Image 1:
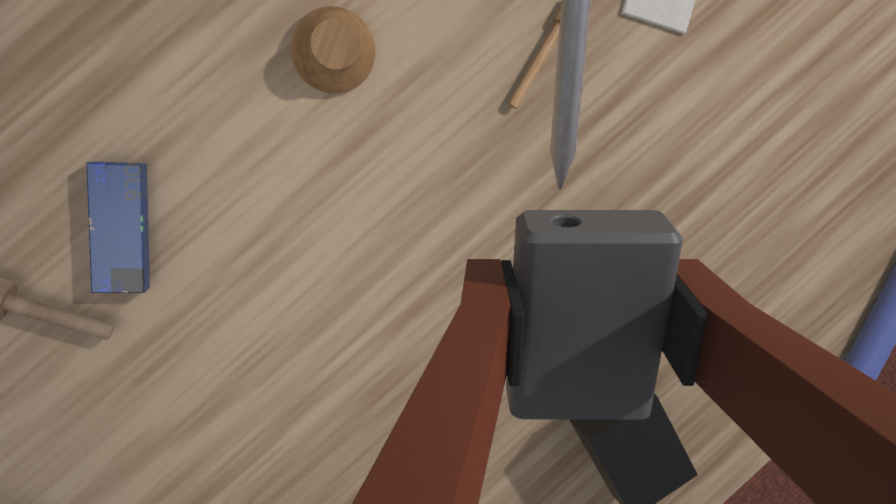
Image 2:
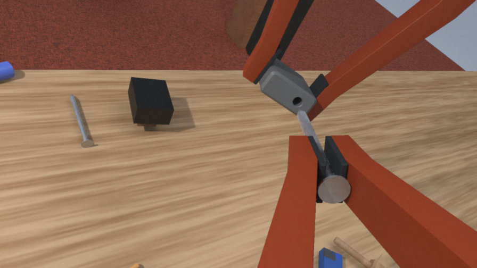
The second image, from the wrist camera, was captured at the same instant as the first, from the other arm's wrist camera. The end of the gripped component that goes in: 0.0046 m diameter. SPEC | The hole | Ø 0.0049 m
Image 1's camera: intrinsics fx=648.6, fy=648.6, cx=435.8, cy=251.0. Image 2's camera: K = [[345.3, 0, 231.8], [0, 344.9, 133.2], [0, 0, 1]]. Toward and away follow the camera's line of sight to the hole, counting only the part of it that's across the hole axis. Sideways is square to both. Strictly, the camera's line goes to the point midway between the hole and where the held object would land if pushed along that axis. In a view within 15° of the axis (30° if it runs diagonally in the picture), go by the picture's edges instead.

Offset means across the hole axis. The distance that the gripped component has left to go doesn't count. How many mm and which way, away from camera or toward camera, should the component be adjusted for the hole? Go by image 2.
2 mm toward the camera.
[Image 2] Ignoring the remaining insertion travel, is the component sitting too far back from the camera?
Yes.
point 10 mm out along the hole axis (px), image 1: (570, 168)
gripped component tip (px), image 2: (299, 110)
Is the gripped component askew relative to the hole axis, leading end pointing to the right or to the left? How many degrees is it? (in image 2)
0°
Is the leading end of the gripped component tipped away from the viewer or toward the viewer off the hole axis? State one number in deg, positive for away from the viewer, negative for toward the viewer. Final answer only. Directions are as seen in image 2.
0
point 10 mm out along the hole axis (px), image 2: (300, 109)
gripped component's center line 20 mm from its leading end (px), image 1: (569, 76)
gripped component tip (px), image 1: (559, 188)
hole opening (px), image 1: (565, 220)
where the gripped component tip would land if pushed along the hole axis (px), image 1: (557, 217)
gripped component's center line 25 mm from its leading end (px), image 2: (308, 131)
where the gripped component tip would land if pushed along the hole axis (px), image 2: (297, 106)
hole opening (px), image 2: (297, 102)
